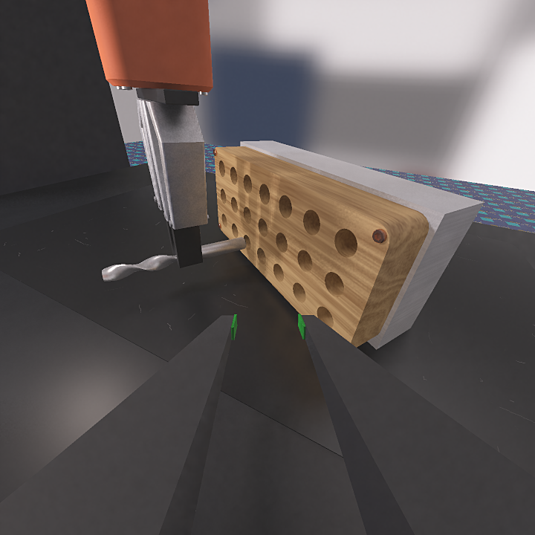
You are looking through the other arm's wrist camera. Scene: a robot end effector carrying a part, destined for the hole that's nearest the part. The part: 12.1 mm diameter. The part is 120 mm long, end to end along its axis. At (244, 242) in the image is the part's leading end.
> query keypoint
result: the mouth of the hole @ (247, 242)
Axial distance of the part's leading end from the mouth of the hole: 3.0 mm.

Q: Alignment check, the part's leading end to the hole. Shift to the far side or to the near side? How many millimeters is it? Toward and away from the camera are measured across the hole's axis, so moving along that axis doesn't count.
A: Unclear from this view: somewhere between 8 mm to the near side and 3 mm to the far side. A closer look or another angle would help.
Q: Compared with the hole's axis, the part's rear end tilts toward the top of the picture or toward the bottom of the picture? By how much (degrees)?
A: 0°
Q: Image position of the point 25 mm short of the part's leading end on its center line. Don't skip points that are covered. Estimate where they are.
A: (220, 248)
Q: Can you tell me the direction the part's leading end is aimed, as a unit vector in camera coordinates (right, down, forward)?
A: [0.85, -0.26, 0.45]
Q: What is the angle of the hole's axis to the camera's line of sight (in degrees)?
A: 66
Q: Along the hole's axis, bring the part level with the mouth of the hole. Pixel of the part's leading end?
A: (246, 242)
